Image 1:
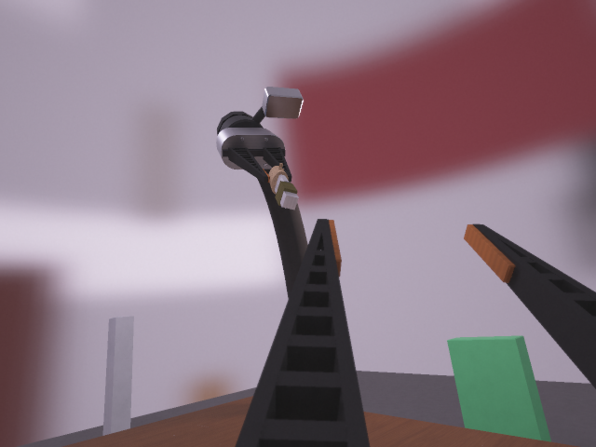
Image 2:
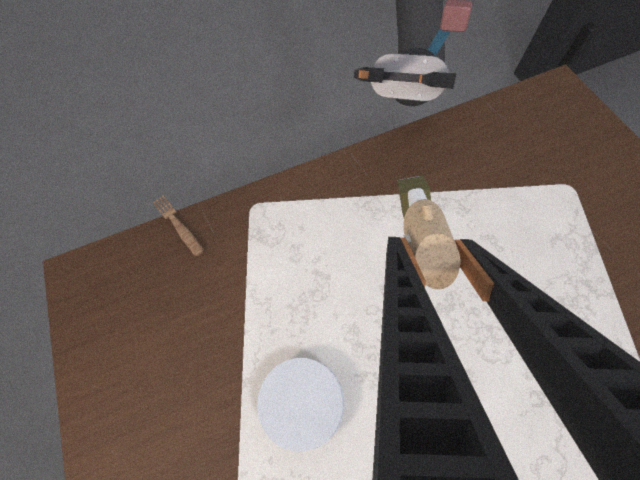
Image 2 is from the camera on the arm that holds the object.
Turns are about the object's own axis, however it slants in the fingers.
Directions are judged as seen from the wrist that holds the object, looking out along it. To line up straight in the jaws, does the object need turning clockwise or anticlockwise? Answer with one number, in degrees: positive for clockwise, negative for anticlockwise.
15
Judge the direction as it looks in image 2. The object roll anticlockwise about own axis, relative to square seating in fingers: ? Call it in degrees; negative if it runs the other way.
15
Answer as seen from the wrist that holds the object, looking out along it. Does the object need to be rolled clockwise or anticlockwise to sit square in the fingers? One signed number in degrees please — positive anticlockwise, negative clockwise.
-15
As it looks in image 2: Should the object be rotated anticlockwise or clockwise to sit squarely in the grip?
Clockwise
